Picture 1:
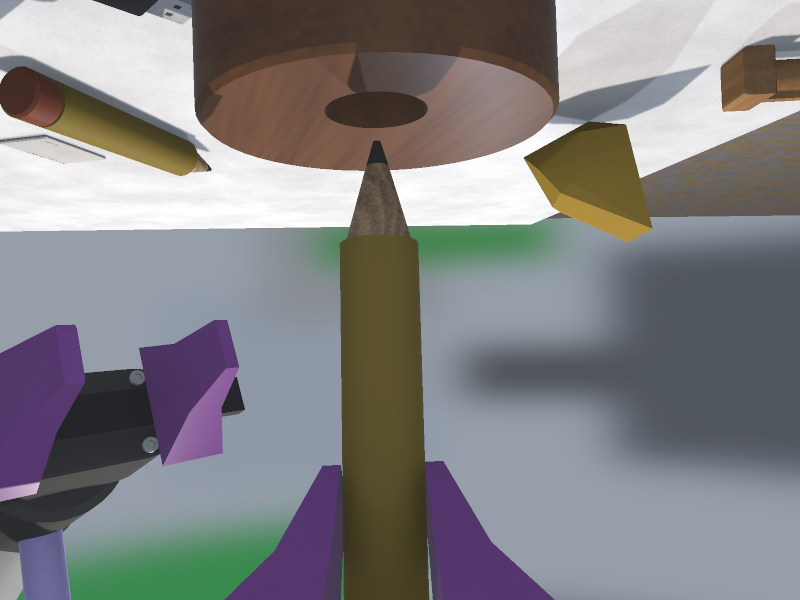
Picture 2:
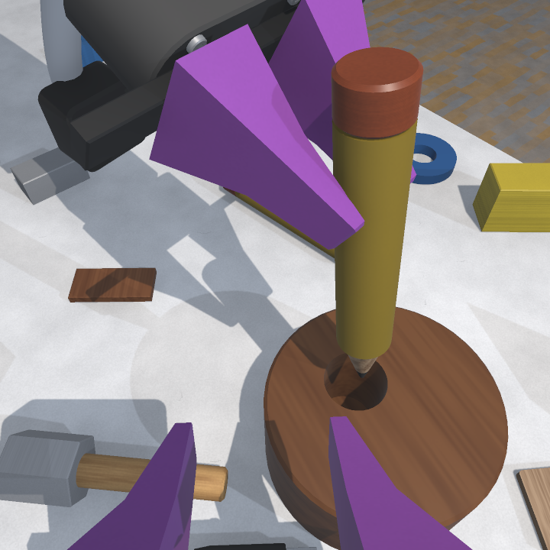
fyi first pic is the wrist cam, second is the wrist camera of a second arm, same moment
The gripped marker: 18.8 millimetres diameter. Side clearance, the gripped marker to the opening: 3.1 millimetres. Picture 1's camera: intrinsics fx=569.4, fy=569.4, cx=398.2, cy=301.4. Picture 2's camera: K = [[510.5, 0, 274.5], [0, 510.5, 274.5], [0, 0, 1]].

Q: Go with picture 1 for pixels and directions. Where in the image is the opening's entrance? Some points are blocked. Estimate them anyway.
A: [376, 111]
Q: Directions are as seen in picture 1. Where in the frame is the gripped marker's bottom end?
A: [376, 142]
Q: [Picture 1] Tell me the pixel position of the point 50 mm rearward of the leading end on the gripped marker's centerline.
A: [381, 346]
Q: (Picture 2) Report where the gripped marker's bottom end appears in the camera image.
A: [361, 375]
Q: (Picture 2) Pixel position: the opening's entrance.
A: [355, 380]
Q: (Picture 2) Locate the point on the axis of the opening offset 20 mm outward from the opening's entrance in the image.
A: [362, 355]
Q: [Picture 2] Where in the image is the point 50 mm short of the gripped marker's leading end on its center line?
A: [366, 289]
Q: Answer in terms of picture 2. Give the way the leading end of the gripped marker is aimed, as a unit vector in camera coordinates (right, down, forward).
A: [0.10, 0.67, 0.73]
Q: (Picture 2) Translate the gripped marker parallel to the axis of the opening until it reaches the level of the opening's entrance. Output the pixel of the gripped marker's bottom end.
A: [359, 383]
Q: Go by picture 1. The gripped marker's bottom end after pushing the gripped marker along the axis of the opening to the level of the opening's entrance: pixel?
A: [375, 114]
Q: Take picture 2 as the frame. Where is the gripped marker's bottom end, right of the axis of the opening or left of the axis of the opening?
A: Right
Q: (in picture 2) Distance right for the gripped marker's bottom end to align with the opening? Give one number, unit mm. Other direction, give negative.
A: -1.8
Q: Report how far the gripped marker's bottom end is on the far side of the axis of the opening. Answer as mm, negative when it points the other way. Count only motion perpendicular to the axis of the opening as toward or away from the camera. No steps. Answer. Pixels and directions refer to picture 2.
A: -0.9
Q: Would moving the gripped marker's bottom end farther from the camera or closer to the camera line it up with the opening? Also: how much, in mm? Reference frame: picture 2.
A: Farther, 0.9 mm
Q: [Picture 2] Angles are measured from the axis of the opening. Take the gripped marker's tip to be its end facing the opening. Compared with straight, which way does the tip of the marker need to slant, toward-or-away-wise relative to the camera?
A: Away from the camera
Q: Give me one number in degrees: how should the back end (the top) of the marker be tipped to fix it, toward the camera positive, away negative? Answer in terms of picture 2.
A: +2°
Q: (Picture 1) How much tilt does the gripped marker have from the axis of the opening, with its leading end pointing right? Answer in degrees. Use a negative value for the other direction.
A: 1
